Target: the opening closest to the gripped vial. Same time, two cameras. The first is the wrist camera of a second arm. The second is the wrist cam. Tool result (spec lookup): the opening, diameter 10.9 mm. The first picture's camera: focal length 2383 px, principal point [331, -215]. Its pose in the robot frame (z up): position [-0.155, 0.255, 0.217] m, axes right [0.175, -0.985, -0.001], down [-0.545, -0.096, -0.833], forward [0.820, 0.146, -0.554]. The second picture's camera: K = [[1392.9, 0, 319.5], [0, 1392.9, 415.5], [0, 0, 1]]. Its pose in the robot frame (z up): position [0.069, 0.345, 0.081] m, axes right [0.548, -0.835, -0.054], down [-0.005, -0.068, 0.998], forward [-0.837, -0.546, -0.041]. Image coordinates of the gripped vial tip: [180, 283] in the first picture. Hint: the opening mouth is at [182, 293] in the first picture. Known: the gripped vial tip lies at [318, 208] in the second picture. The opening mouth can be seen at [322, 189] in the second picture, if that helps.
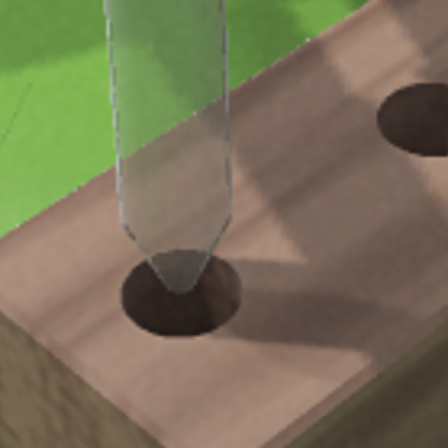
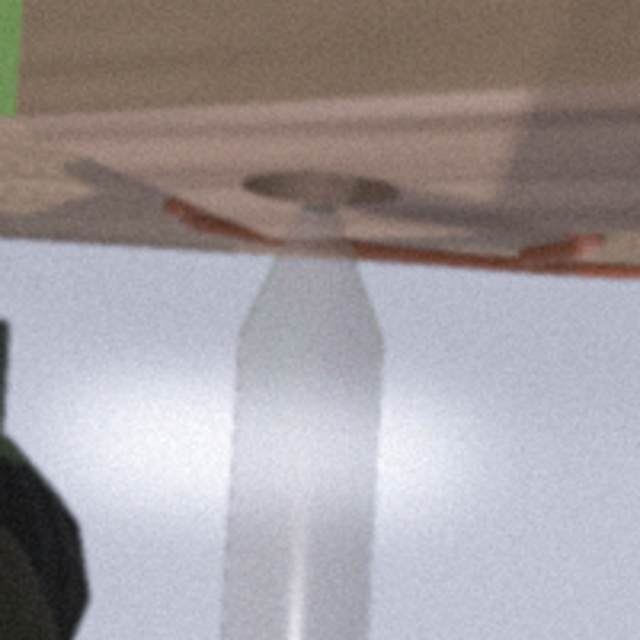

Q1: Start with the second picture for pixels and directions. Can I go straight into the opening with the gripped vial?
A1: Yes. It's lined up and straight, so slide it straight in.
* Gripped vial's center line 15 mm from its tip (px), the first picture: [173, 158]
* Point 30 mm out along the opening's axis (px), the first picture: [168, 33]
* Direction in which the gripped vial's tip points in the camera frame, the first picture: [0.00, 0.83, 0.55]
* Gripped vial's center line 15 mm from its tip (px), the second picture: [306, 432]
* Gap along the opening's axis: 1.3 mm
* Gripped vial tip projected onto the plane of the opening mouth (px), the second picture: [319, 189]
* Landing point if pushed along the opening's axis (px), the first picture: [180, 294]
